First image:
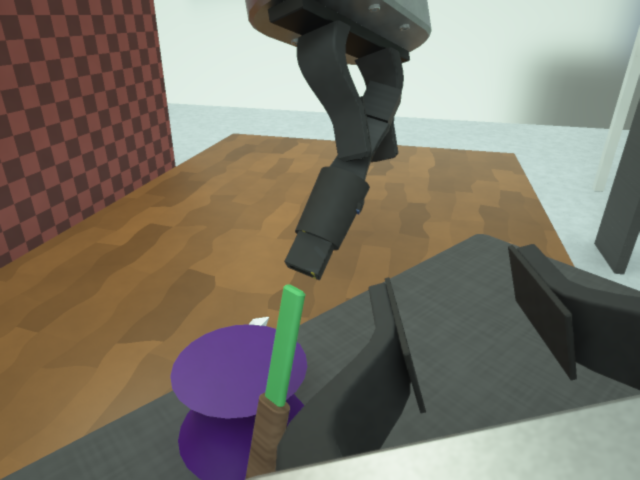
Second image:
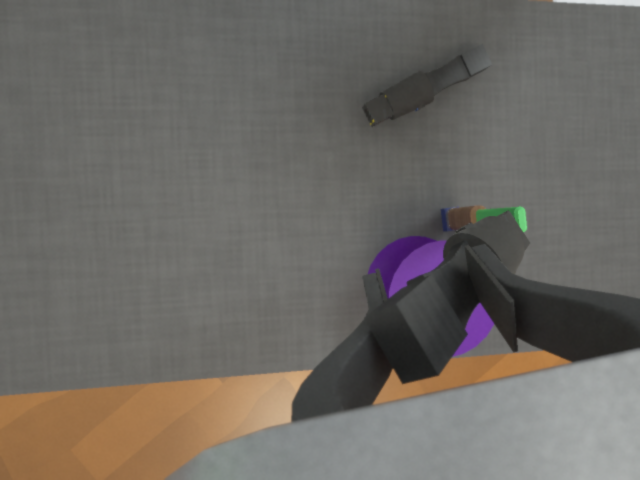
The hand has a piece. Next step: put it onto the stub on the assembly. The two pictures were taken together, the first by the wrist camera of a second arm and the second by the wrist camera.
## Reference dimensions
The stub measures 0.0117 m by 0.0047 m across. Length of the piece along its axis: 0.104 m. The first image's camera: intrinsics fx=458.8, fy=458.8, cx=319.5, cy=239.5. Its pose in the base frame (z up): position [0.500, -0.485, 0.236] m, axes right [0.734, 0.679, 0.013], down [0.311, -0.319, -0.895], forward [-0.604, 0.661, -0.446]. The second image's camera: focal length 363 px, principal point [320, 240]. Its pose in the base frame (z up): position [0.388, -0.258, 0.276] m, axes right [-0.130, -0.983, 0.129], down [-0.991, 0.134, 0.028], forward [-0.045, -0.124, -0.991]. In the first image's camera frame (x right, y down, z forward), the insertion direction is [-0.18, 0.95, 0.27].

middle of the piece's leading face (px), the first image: [302, 271]
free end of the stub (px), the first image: [294, 288]
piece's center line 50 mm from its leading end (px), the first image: [345, 178]
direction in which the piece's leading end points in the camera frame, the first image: [-0.40, 0.87, -0.28]
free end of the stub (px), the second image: [521, 219]
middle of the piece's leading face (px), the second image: [509, 231]
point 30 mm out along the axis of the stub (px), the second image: [557, 220]
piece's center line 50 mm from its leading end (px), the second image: [473, 268]
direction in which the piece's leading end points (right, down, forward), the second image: [0.62, -0.26, 0.74]
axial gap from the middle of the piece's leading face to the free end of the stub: 5.2 mm
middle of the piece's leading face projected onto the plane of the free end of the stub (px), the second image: [504, 231]
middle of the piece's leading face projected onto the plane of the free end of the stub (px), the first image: [300, 282]

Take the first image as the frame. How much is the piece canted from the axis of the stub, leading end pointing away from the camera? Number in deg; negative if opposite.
-32

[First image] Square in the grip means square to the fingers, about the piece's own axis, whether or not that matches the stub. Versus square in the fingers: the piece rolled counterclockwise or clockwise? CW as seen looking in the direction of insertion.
counterclockwise

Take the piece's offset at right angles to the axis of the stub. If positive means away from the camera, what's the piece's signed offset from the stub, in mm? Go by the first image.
+8.6 mm

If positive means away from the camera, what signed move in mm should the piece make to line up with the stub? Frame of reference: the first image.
-8.6 mm

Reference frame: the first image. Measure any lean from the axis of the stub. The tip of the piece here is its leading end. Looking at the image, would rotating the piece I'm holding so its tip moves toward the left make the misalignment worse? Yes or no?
Yes

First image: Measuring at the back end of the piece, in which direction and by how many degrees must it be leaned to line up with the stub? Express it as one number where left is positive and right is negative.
+15°

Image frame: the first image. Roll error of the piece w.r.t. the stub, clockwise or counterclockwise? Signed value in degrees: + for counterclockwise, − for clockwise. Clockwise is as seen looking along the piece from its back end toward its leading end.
26
